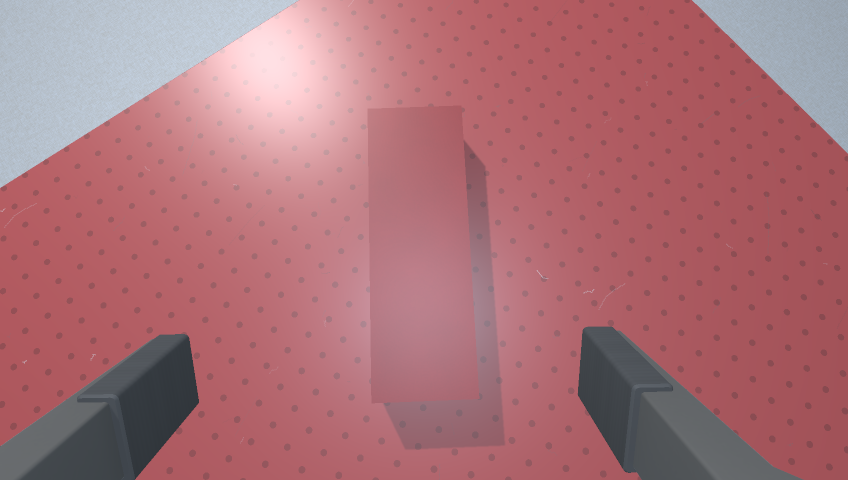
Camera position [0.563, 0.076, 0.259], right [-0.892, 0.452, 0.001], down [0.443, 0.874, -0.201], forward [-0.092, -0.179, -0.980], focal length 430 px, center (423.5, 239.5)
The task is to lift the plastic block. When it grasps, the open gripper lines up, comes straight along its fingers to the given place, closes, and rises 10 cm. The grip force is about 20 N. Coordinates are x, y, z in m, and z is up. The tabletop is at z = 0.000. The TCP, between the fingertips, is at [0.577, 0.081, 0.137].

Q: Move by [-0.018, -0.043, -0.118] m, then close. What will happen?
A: It's held firmly, and lifts cleanly.

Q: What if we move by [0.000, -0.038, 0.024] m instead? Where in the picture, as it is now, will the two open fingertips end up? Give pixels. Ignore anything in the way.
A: [85, 230] and [532, 222]

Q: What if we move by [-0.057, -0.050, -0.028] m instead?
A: [332, 163] and [616, 158]

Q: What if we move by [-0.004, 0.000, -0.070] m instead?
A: [288, 349] and [530, 345]

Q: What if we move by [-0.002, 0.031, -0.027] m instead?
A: [278, 447] and [603, 441]

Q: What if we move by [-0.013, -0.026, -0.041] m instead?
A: [258, 280] and [534, 275]

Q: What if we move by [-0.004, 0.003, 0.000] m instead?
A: [213, 373] and [598, 366]

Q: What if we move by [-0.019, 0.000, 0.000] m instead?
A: [261, 336] and [639, 329]

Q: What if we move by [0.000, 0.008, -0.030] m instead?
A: [250, 384] and [560, 378]
